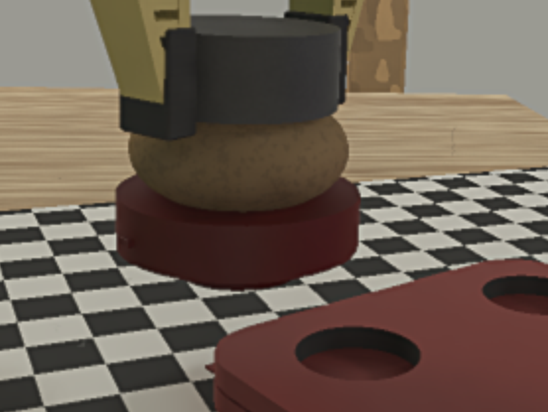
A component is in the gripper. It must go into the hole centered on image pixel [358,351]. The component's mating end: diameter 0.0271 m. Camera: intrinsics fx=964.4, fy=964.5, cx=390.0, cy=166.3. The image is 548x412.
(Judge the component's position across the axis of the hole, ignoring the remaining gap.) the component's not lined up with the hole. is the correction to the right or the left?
to the right
